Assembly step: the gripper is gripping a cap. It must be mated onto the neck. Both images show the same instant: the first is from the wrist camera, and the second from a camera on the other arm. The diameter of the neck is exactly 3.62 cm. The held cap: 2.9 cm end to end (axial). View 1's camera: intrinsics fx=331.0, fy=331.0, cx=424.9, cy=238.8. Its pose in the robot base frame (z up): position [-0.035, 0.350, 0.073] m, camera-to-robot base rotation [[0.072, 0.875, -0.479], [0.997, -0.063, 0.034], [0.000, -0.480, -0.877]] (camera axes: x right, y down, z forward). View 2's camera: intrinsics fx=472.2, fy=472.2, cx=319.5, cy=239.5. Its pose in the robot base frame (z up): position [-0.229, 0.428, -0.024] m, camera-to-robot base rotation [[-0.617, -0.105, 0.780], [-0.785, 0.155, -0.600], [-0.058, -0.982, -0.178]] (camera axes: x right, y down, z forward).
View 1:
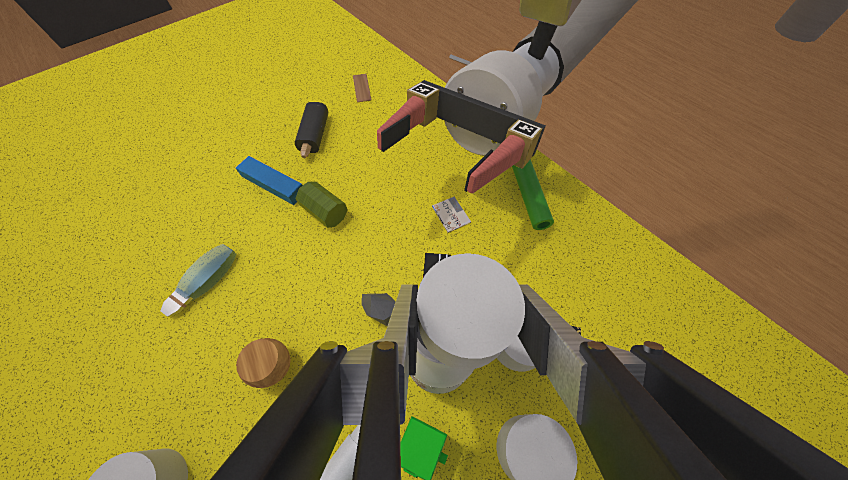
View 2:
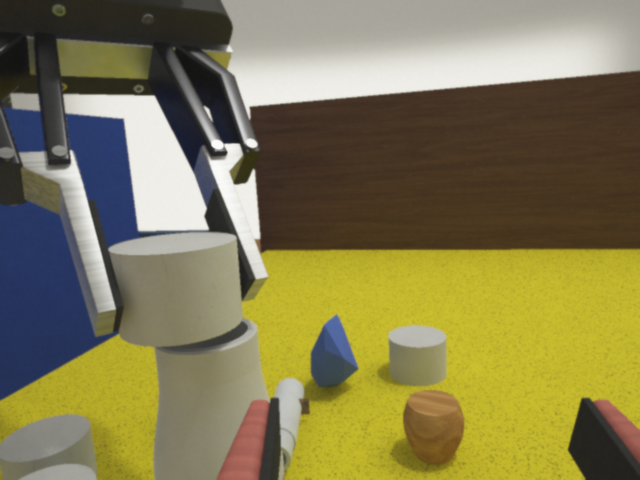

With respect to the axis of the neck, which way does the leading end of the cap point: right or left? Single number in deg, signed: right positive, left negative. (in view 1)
0.5
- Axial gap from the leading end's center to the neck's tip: 5 mm
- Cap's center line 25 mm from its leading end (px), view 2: [175, 253]
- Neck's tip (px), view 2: [206, 332]
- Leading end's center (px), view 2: [183, 323]
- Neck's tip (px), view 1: [445, 323]
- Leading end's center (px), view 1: [463, 321]
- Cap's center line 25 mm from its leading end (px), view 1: [469, 305]
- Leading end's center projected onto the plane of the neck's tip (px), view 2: [184, 337]
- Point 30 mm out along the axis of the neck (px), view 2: [197, 250]
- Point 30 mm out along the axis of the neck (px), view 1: [449, 304]
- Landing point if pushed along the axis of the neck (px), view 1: [462, 324]

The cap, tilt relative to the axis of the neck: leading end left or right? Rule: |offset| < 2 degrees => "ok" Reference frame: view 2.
ok

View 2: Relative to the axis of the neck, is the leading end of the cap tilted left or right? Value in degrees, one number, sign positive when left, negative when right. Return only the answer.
0.6
